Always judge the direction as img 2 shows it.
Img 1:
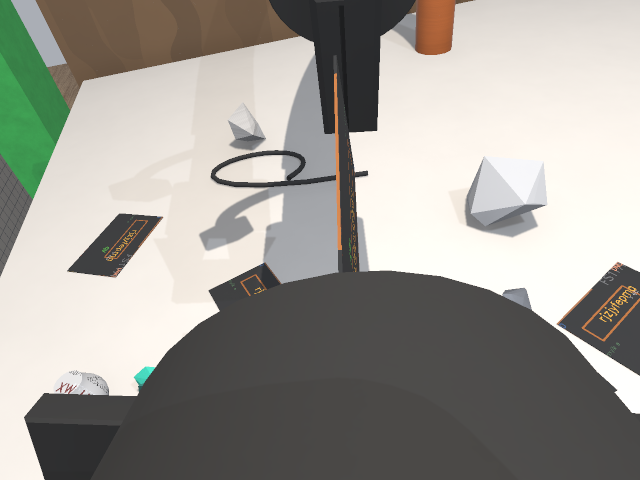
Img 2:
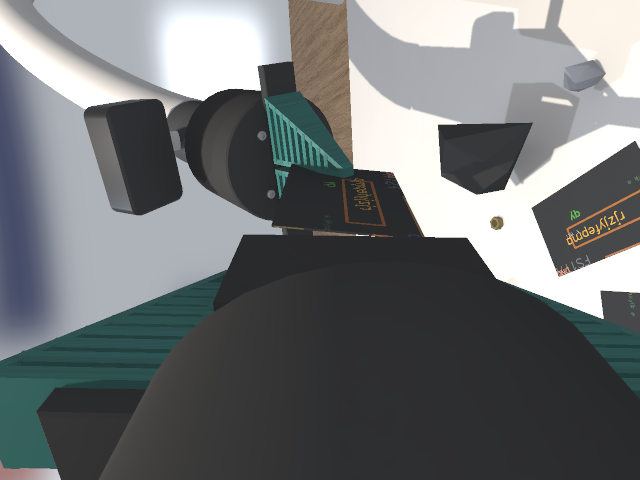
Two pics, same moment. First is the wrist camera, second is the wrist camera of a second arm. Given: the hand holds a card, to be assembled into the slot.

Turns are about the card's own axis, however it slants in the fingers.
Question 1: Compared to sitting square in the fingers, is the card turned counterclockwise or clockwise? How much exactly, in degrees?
10° clockwise
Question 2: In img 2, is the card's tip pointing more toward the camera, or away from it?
Toward
